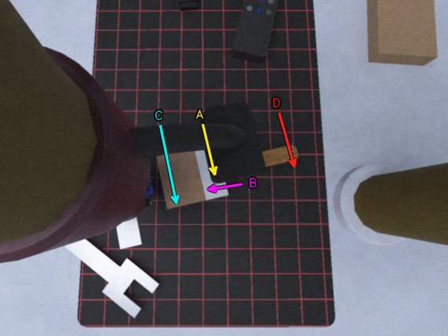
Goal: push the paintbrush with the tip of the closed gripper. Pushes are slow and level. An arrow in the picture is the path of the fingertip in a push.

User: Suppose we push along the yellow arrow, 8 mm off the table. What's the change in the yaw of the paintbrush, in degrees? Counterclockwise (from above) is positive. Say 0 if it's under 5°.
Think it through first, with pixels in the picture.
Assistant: The push goes from (203, 125) to (214, 173).
In the picture, it goes mostly down.
The center of mass is at (214, 170).
The push's line passes through the center of mass.
Pushing down, through the center of mass, slides it with almost no turn.
Answer: 0
